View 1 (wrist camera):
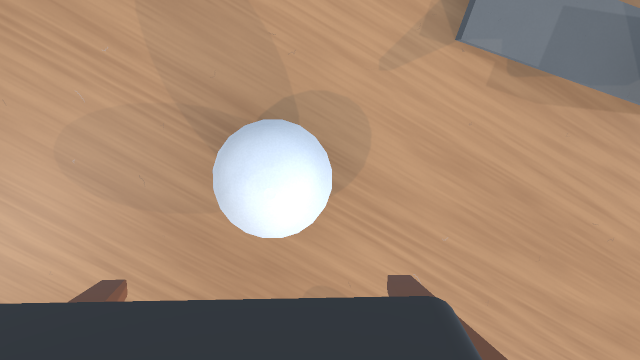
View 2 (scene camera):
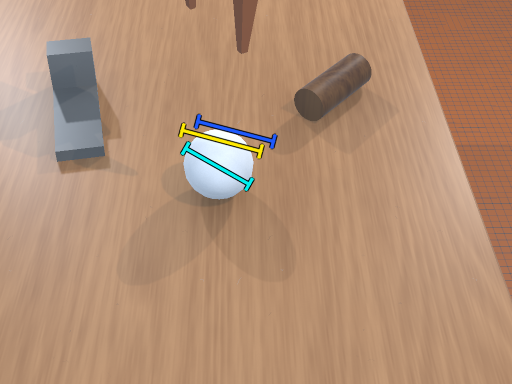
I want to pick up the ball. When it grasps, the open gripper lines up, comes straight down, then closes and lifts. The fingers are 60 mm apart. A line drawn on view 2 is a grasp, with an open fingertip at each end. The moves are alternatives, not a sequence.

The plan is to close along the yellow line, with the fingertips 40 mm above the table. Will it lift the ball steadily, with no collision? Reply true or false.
false

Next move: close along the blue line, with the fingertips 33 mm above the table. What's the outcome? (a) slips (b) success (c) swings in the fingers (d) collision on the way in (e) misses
e
